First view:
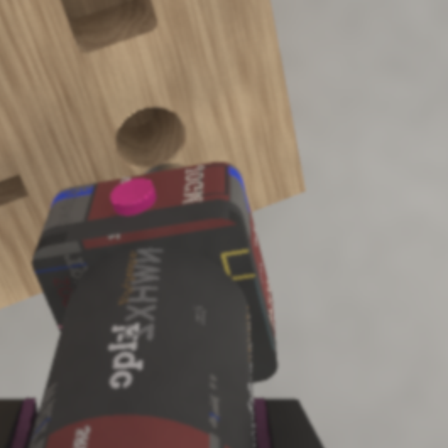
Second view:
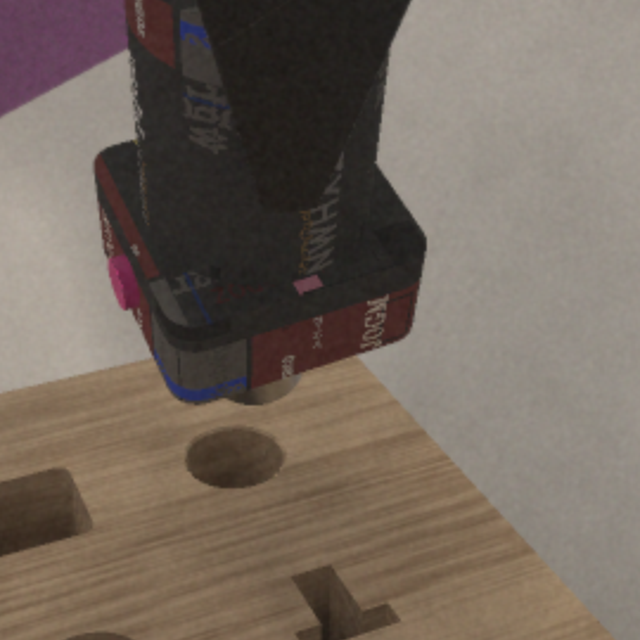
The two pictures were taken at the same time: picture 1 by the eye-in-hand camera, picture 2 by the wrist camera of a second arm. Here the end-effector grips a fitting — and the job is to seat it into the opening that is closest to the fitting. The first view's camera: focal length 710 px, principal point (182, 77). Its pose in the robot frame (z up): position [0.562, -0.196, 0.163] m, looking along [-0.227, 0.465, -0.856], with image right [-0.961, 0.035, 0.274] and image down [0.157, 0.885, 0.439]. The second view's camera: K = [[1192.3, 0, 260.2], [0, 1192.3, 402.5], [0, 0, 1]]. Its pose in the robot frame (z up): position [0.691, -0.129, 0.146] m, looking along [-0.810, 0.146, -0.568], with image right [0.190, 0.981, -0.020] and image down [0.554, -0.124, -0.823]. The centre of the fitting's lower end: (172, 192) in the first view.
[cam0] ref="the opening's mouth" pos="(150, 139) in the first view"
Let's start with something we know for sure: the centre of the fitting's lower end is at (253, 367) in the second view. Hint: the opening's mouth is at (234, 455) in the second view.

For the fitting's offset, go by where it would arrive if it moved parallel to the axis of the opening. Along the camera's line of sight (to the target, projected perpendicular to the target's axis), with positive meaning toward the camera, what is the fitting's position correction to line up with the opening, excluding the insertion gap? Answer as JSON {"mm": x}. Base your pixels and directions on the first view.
{"mm": 4}

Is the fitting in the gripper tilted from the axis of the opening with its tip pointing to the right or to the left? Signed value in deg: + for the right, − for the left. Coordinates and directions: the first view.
18

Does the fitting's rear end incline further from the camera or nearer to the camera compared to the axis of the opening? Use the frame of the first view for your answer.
nearer

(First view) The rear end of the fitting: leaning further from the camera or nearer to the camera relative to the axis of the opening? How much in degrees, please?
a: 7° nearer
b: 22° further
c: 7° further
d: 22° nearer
a
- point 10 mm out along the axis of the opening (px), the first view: (161, 162)
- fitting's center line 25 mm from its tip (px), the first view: (163, 271)
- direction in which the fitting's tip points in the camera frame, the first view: [0.05, -0.44, 0.90]
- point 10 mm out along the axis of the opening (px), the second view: (232, 407)
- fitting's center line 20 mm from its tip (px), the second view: (254, 283)
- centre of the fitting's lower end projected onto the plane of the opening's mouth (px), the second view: (255, 451)
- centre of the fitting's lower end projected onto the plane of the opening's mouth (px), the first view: (153, 151)

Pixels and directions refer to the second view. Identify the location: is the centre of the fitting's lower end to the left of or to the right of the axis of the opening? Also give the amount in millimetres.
4 mm right

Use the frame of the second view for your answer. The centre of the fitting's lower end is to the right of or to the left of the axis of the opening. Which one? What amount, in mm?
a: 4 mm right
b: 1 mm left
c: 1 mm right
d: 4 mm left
a
